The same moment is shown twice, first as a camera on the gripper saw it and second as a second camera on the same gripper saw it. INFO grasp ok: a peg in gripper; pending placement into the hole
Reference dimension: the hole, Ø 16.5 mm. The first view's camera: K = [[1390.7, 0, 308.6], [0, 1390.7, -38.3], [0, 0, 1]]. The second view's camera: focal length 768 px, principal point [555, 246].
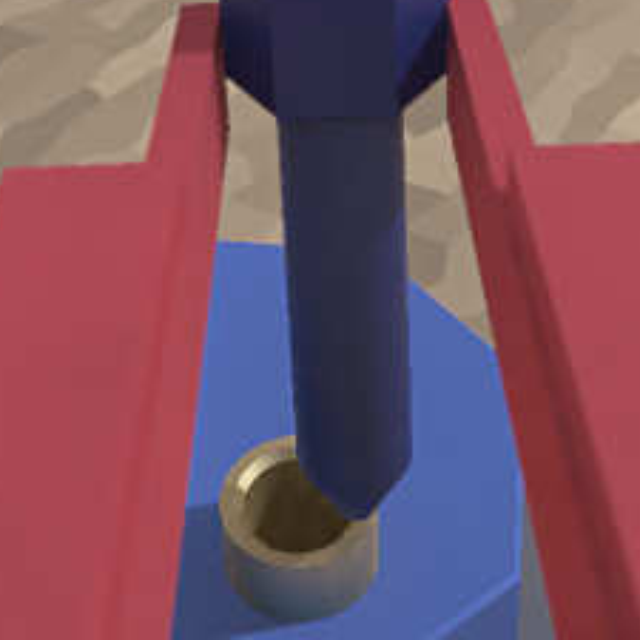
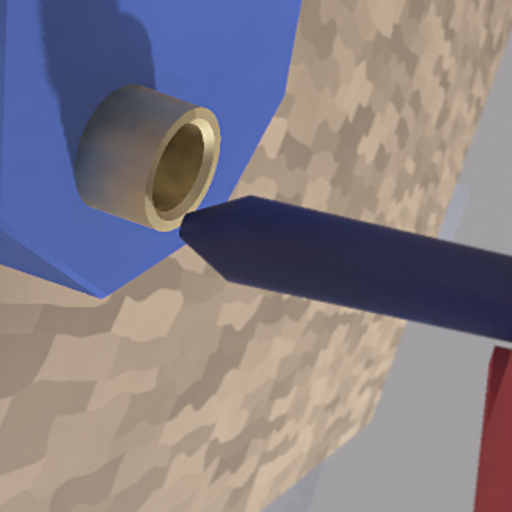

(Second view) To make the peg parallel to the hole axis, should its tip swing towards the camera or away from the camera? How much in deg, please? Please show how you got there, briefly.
If it were straight, the peg would be seen about 66° from end-on
It's seen about 73° from end-on
Its rear end leans 73 - 66 = 7° away from the camera, so its tip points towards the camera
Final answer: Away, 7°
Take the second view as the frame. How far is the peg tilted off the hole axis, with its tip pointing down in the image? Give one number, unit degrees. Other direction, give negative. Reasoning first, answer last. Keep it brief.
Tip at [184, 225]
50 mm back along its center line: [461, 287]
If it were straight, that would be at [451, 318]
The difference has a component of 31.3 px up in the image
At about 5.49 px/mm, that's 31.3 / 5.49 = 5.7 mm
Its rear end leans asin(5.7 / 50) = 7° that way, so its tip points down in the image
Final answer: 7
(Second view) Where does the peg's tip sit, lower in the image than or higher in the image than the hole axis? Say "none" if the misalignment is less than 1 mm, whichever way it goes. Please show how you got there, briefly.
Tip at [184, 225], hole at [185, 170]
Gap along the axis ≈ 2.9 mm
Pushed straight in, it lands at [169, 220]
Its miss has a component of 52.9 px down in the image
Scale that way ≈ 5.67 px/mm
Offset = 52.9 / 5.67 = 9.3 mm
Final answer: Lower
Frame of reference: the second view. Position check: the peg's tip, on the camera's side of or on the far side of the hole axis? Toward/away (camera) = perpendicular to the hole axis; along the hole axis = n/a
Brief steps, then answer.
The second view: tip at [184, 225], hole at [185, 170]
The first view: tip at [356, 509], hole at [298, 498]
Let g be the gap along the axis, d the offset away from the second view's camera, and s the offset downward in the second view
s ≈ 9.3 mm
In the second view it looks 3.1 mm out along the axis: 0.9 g + 0.43 d - 0.01 s = 3.1
In the first view it looks 8.1 mm across the axis (right is positive): 0.65 d + 0.76 s = 8.1
Solving: g = 2.8 mm, d = 1.6 mm
Final answer: Far side
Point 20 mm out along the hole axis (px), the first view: [293, 400]
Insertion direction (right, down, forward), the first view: [0.03, 0.87, 0.50]
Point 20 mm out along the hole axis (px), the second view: [292, 207]
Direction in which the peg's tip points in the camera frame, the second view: [-0.96, -0.23, -0.15]
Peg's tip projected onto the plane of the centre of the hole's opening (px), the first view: [357, 522]
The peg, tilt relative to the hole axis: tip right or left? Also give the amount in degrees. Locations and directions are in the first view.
Right, 1°
